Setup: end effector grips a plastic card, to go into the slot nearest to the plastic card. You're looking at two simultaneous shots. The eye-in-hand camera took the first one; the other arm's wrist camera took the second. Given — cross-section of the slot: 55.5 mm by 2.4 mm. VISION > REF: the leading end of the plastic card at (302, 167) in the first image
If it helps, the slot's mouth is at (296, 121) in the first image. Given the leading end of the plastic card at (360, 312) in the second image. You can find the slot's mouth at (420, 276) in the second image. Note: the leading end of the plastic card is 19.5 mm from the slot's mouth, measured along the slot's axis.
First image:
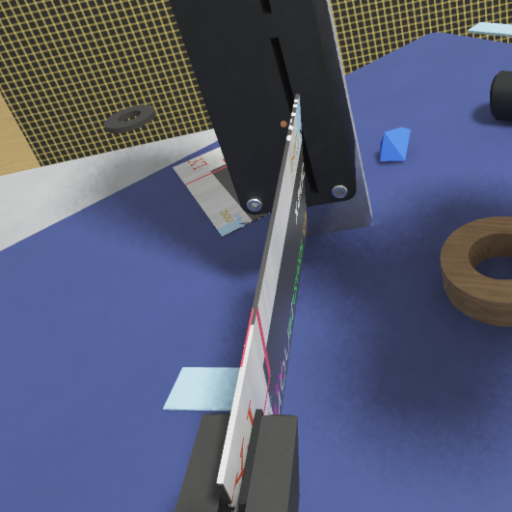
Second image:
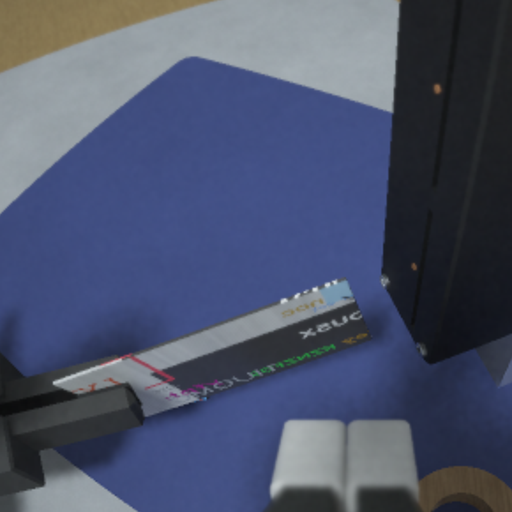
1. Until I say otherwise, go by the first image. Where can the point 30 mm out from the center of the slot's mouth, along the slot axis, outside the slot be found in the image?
(287, 173)

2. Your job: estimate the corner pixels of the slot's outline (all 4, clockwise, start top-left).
(270, 38), (278, 36), (318, 192), (311, 193)

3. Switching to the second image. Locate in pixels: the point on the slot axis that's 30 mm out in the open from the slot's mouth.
(323, 307)

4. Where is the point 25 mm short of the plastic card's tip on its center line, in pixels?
(280, 341)

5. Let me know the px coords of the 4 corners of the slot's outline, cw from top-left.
(428, 207), (432, 213), (413, 330), (410, 325)

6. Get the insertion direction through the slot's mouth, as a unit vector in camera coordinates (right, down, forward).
[0.93, -0.28, 0.25]

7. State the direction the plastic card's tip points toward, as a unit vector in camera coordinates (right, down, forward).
[0.94, -0.34, 0.01]

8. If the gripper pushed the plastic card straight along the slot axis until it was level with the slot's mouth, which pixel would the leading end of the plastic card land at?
(421, 292)

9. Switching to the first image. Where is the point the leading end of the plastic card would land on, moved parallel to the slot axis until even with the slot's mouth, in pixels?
(306, 135)

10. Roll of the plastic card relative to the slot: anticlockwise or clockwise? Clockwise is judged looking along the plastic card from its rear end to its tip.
clockwise

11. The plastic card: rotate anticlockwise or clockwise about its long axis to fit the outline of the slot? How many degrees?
11.7° anticlockwise

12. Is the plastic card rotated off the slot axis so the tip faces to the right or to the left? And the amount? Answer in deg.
1.1° right

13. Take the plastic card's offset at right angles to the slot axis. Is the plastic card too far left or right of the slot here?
right

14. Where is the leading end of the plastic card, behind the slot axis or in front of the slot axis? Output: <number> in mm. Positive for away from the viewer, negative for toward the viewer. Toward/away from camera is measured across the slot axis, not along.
4

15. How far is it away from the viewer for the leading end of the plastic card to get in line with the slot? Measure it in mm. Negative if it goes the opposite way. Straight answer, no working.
-4

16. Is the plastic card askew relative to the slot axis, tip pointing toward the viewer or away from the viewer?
toward

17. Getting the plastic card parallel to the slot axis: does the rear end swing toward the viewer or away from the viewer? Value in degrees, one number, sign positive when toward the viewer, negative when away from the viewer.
14.2

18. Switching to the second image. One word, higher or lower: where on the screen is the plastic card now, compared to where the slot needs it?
lower

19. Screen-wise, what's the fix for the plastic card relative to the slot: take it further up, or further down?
Take it further up on the screen.

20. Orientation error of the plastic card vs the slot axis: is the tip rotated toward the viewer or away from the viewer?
toward

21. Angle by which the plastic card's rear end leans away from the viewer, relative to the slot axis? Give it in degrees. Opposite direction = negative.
14.2
